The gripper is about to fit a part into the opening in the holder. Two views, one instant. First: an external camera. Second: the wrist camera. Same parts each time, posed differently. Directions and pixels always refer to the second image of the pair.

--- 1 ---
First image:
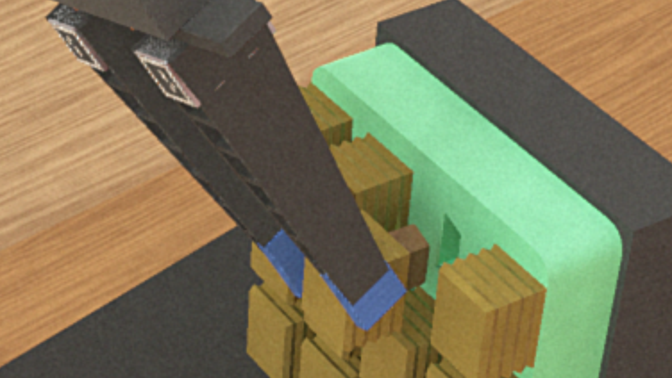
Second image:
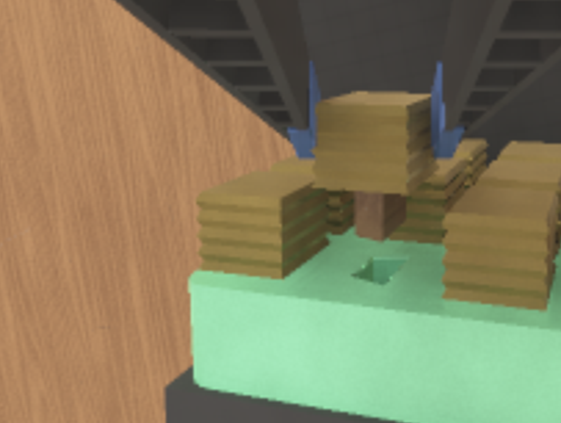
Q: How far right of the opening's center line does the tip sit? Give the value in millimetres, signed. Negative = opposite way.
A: 0

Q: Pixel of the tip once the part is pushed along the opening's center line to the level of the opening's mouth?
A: [380, 268]

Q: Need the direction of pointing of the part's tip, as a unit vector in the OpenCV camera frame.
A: [-0.01, 0.99, 0.16]

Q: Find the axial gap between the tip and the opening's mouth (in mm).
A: 11 mm

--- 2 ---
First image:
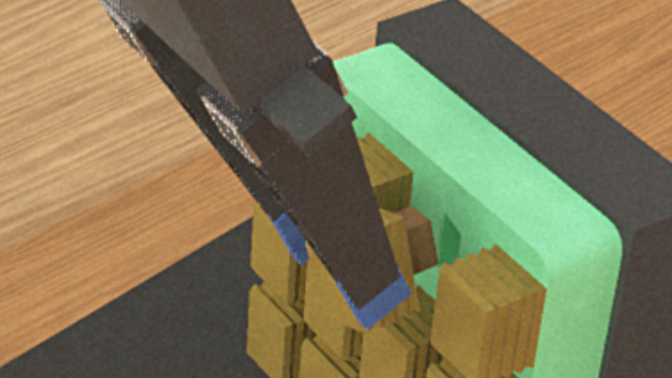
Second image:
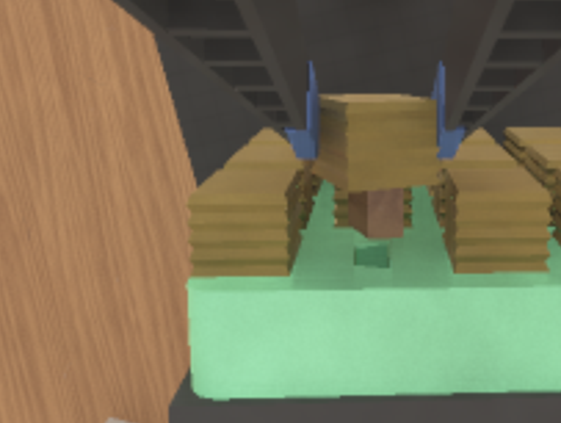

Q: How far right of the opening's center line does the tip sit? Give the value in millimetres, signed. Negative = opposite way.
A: 0

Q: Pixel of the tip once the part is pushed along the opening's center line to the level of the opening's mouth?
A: [373, 261]

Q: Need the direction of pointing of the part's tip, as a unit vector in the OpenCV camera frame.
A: [0.00, 0.99, 0.12]

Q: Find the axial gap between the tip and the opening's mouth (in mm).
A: 9 mm

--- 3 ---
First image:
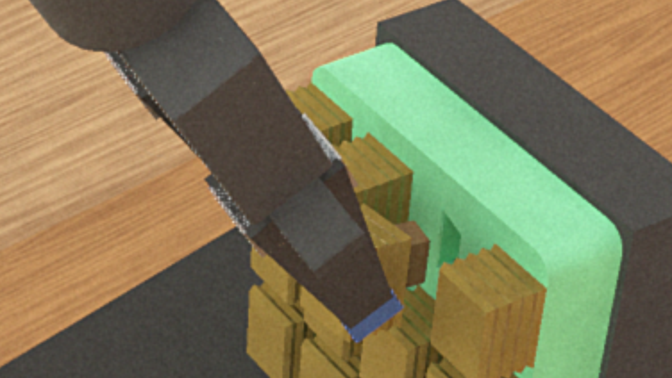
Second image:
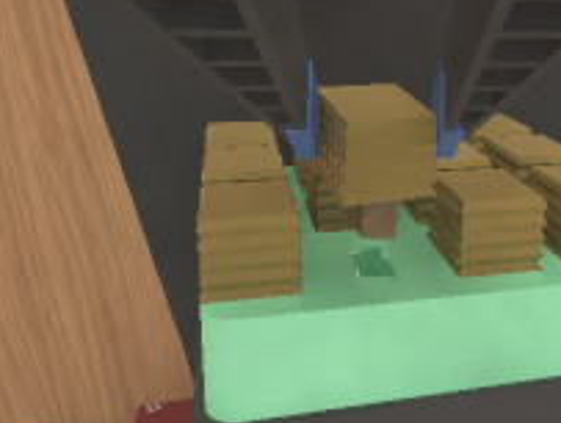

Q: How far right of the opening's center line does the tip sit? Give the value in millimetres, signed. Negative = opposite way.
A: -1

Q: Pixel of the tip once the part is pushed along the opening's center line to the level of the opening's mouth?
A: [367, 265]

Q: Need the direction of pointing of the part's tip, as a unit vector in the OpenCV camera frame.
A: [-0.07, 0.94, 0.34]

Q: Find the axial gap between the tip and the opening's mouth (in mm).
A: 12 mm

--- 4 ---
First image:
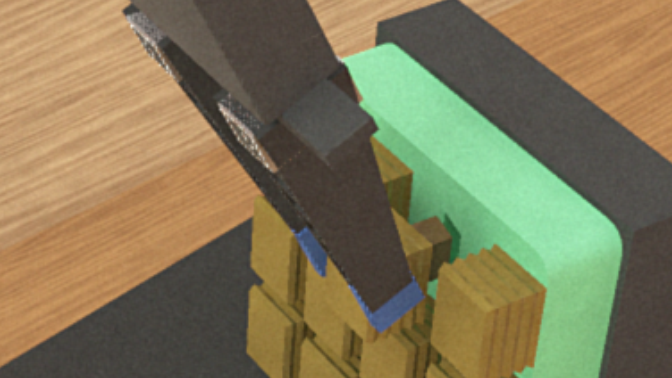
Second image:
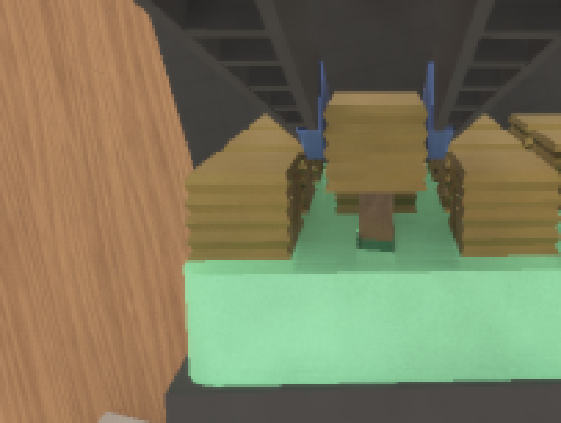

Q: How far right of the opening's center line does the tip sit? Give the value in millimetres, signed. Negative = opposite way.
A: 0

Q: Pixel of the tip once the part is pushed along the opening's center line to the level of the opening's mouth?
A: [376, 238]

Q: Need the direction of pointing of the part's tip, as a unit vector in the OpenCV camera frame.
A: [-0.01, 0.99, 0.16]

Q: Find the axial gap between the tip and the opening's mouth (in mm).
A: 2 mm
